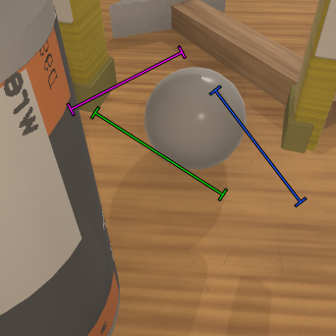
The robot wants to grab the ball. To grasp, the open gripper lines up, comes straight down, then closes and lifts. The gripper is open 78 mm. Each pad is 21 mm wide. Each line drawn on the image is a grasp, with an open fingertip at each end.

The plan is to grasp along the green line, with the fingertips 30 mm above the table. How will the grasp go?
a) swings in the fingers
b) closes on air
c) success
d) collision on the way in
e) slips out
e
